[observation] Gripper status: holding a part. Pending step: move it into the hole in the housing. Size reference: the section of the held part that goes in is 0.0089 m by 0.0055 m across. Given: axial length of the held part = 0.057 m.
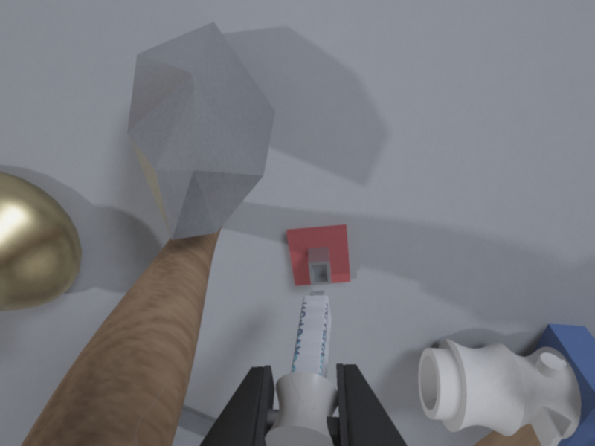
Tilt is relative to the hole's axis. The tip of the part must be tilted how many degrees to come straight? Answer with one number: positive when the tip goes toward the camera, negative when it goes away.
-3°
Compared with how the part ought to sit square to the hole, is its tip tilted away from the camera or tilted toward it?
Toward it
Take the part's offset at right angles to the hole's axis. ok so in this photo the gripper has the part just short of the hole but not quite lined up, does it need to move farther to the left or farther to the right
farther to the right
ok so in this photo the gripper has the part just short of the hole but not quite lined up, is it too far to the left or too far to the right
too far to the left
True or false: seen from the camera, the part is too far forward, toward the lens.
True
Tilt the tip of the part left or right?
Left
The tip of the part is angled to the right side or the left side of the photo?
It is angled to the right side.
